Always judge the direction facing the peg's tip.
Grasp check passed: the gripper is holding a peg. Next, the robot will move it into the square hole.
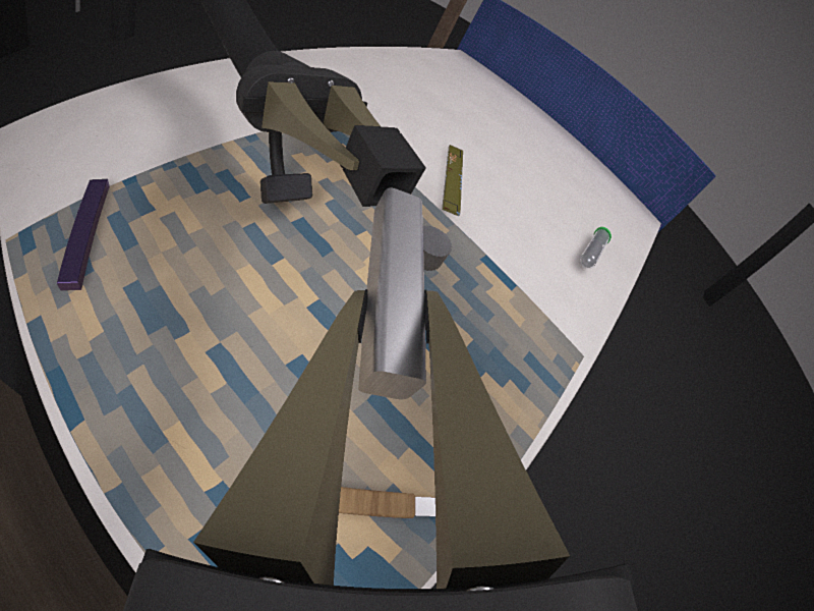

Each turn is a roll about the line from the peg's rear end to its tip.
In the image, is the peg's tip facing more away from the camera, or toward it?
away
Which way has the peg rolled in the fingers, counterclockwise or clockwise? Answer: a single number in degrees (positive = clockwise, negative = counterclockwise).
-25
